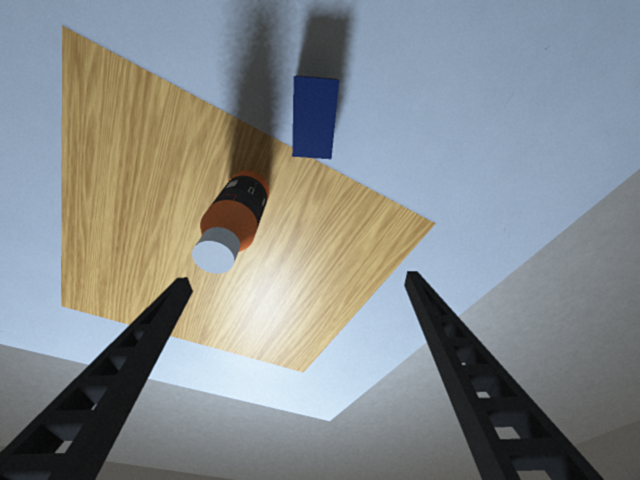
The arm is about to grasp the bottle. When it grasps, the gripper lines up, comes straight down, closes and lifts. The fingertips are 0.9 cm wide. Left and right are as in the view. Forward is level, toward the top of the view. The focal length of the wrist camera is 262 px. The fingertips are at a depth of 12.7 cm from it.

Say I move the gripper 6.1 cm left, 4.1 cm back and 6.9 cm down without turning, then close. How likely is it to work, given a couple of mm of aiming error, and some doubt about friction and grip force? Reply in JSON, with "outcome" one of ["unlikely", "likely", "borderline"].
{"outcome": "unlikely"}

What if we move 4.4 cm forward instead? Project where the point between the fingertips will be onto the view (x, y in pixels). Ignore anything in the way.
(293, 196)

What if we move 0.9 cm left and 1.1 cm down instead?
(281, 267)
